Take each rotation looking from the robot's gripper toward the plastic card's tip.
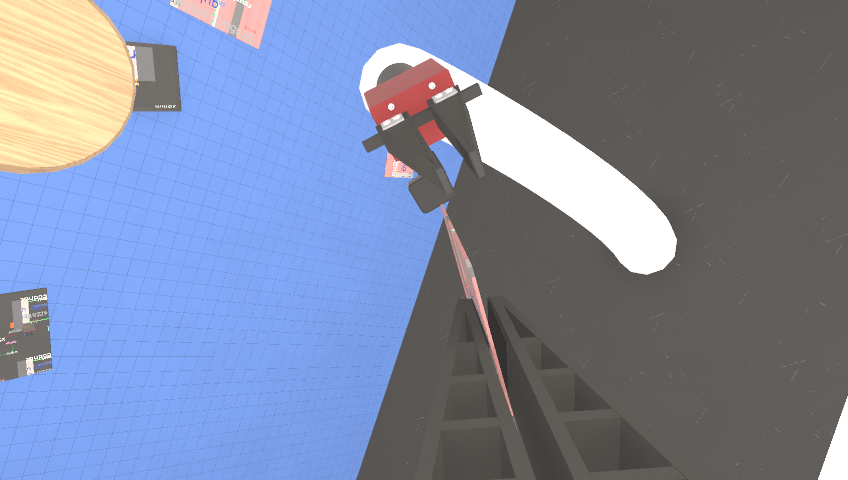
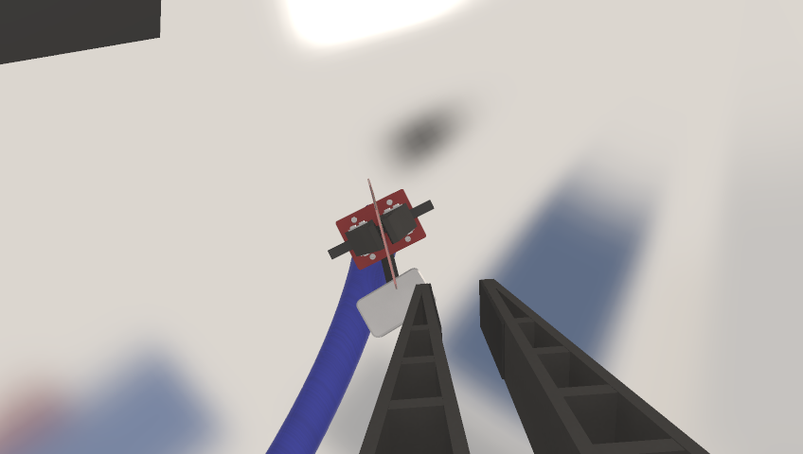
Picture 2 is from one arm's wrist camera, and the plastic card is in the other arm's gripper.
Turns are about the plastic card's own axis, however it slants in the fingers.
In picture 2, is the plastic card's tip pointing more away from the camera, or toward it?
Toward

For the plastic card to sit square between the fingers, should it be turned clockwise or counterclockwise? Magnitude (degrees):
Clockwise, 12°

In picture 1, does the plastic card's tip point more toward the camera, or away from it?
Away
